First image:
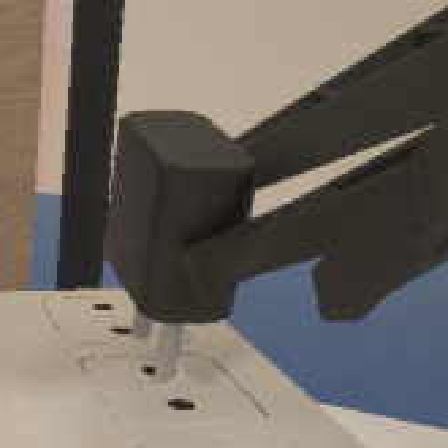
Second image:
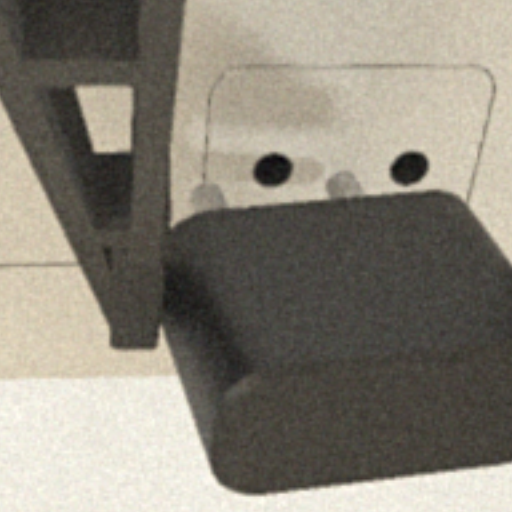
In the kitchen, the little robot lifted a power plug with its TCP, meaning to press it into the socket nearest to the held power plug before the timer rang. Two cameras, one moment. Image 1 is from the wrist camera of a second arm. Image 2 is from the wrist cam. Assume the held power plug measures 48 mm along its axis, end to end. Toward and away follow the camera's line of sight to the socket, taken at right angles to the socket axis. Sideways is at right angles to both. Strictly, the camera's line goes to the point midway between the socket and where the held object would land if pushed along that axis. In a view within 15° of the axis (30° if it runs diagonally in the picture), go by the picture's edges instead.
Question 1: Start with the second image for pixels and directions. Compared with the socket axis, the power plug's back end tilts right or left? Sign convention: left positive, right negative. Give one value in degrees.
-7
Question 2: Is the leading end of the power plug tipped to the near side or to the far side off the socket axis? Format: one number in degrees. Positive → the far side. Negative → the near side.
-3
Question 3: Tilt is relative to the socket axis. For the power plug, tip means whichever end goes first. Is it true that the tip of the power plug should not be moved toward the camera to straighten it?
Yes
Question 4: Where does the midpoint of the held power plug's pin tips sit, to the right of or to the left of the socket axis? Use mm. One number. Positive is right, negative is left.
-9.5
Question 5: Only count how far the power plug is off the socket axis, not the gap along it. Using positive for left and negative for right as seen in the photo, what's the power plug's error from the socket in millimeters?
+9.5 mm
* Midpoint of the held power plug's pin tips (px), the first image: x=152, y=355
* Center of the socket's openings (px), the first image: x=167, y=387
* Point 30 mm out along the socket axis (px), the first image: x=182, y=248
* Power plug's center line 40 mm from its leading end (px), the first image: x=179, y=178
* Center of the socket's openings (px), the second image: x=341, y=169
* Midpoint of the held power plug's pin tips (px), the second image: x=272, y=188
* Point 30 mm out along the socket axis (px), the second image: x=387, y=298
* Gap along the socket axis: 3.4 mm
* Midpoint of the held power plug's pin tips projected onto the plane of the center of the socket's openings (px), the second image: x=269, y=175
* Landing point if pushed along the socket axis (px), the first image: x=150, y=370
